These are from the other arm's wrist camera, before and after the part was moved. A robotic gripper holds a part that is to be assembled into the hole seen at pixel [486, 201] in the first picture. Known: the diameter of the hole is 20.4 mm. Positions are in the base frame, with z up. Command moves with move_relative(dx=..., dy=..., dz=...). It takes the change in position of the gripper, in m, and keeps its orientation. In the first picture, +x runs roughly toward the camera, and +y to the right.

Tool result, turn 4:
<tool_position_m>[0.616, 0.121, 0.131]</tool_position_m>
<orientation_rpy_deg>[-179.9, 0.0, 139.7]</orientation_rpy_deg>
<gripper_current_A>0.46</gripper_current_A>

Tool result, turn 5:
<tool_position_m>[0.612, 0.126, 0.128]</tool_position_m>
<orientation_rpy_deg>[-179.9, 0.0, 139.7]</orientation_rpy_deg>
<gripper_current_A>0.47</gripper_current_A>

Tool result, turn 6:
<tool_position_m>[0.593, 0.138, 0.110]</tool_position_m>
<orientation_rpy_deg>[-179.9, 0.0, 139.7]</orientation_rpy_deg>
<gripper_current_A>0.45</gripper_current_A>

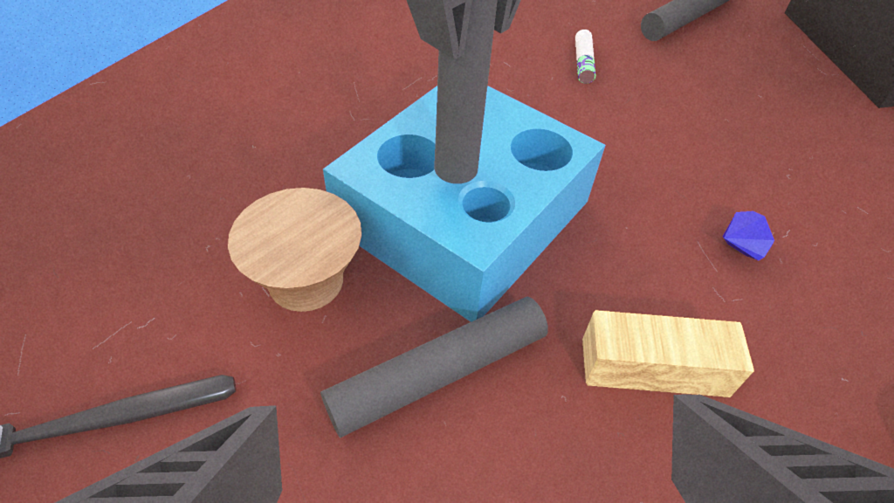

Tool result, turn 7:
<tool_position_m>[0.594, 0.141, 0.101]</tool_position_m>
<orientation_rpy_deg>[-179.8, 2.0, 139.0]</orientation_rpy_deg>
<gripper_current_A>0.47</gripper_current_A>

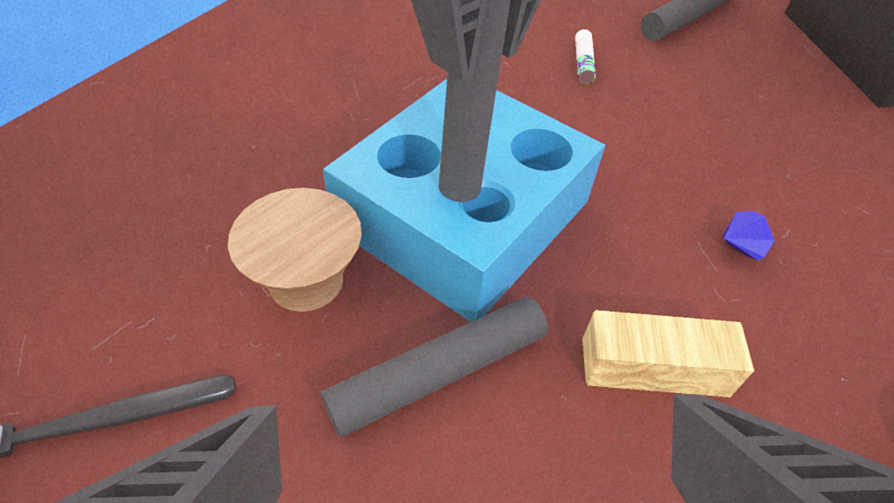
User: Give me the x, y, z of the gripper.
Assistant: [0.594, 0.141, 0.101]
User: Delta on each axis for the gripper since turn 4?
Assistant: [-0.022, 0.020, -0.030]
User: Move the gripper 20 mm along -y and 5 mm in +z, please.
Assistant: move_relative(dx=0.000, dy=-0.020, dz=0.005)
